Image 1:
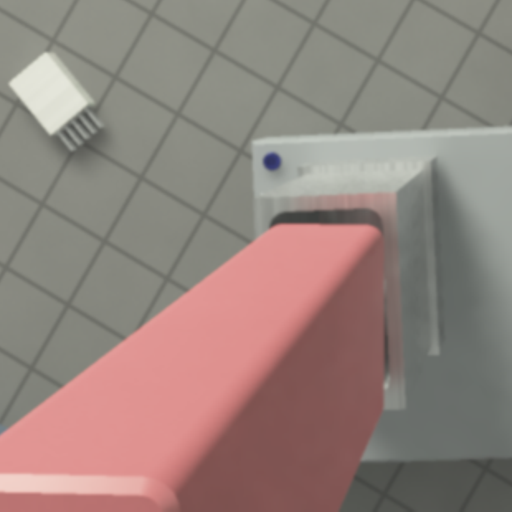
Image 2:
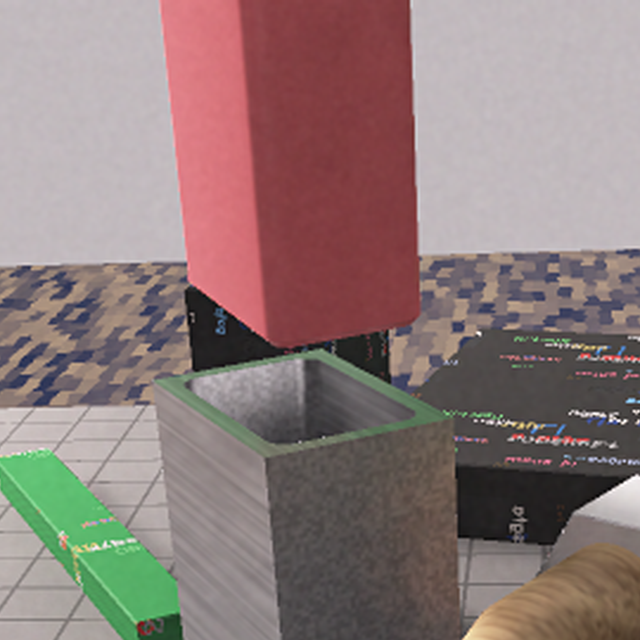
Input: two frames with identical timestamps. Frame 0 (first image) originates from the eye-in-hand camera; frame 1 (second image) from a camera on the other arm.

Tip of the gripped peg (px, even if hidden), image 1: (325, 321)
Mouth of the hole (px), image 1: (329, 303)
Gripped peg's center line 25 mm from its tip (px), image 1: (301, 353)
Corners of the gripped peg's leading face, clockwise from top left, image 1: (272, 229), (378, 230), (378, 413), (273, 411)
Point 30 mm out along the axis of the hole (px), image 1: (303, 331)
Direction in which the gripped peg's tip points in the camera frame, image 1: [0.06, -0.02, 1.00]
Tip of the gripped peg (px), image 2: (300, 304)
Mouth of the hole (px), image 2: (295, 398)
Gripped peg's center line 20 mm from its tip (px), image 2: (290, 162)
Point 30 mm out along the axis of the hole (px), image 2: (279, 191)
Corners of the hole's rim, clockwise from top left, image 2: (176, 381), (312, 356), (425, 416), (275, 447)
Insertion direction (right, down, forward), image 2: [0.05, 0.88, 0.47]
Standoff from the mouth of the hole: 14.1 mm
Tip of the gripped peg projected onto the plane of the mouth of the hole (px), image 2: (308, 398)
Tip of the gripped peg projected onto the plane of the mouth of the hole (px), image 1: (336, 308)
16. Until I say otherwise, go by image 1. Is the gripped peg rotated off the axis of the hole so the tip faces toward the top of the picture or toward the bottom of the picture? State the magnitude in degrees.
2° up
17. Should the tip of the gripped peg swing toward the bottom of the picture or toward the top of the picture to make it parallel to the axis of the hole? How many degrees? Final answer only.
2° down
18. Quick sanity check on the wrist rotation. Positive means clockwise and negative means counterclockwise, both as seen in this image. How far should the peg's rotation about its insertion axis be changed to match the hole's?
-3°
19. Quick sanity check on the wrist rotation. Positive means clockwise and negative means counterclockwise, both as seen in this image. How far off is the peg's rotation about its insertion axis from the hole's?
3°
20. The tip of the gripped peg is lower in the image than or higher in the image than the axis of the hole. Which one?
Lower
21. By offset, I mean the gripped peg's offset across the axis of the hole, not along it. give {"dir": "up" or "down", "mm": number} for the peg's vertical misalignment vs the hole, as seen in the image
{"dir": "down", "mm": 1.1}
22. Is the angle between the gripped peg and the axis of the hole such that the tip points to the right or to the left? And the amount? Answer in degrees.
1° right
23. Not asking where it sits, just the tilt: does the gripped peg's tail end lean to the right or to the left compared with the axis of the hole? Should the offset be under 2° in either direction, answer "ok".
ok
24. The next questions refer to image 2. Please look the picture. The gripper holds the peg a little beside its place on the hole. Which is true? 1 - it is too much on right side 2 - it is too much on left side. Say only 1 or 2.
1
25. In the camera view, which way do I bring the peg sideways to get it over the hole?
To the left
